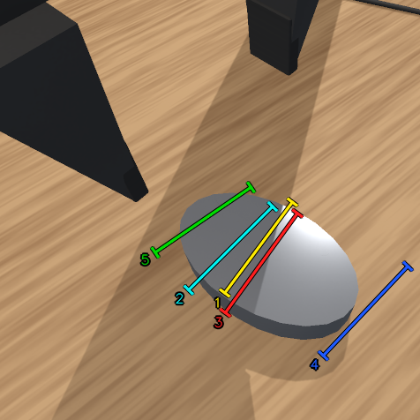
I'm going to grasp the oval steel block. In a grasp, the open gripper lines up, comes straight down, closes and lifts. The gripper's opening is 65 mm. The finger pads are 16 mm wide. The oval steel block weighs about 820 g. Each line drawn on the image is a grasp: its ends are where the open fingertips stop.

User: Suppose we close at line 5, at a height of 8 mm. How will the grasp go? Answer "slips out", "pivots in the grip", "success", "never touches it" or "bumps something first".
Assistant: slips out
